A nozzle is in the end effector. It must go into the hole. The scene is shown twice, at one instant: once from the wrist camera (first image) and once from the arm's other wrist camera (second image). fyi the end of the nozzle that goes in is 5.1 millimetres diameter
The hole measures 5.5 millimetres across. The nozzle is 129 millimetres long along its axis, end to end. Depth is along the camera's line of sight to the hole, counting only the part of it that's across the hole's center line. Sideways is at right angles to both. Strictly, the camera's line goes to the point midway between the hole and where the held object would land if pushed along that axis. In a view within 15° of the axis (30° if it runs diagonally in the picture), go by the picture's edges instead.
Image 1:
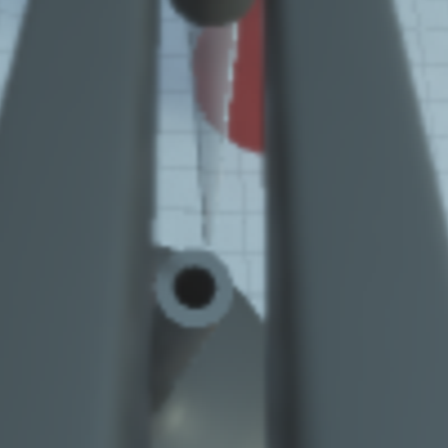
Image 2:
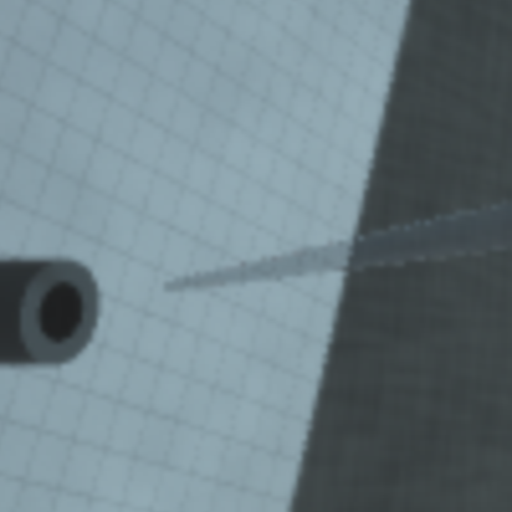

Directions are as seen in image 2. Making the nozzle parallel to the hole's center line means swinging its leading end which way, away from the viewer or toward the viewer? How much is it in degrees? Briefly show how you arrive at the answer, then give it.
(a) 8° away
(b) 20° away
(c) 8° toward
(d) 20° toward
Leading end at (166, 287)
30 mm back along its center line: (427, 240)
If it were straight, that would be at (454, 284)
The difference has a component of 24.1 px toward the viewer
At about 5.99 px/mm, that's 24.1 / 5.99 = 4.0 mm
Its back end leans asin(4.0 / 30) = 8° that way, so its leading end points away from the viewer
So: c

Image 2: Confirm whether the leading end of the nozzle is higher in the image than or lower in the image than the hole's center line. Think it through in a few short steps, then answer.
Leading end at (166, 287), hole at (61, 311)
Gap along the axis ≈ 10.9 mm
Pushed straight in, it lands at (69, 288)
Its miss has a component of 23.9 px toward the top of the picture
Scale that way ≈ 10.89 px/mm
Offset = 23.9 / 10.89 = 2.2 mm
So: higher

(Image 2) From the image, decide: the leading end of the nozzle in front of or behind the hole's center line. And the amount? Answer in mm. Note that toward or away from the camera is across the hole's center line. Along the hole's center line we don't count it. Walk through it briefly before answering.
Image 2: leading end at (166, 287), hole at (61, 311)
Image 1: leading end at (209, 242), hole at (194, 287)
Let g be the gap along the axis, d the offset away from image 2's camera, and s the offset downward in image 2
s ≈ -2.2 mm
In image 2 it looks 8.5 mm out along the axis: 0.74 g + 0.67 d + 0.01 s = 8.5
In image 1 it looks -1.1 mm across the axis (right is positive): 0.67 d + 0.74 s = -1.1
Solving: g = 10.8 mm, d = 0.8 mm
So: behind, 0.8 mm
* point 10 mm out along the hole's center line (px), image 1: (208, 263)
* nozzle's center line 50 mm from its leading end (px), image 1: (211, 23)
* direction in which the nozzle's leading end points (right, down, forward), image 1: [-0.02, 0.60, 0.80]
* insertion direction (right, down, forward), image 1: [-0.19, 0.52, 0.83]
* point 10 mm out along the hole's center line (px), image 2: (151, 311)
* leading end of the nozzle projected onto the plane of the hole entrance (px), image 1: (194, 268)

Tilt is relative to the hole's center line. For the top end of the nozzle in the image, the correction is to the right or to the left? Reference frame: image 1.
right

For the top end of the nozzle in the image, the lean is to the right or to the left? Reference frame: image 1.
left

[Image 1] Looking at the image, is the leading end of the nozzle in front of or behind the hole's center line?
behind

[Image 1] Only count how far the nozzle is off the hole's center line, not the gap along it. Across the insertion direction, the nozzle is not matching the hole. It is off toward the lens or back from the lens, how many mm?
Back from the lens, 2.0 mm.
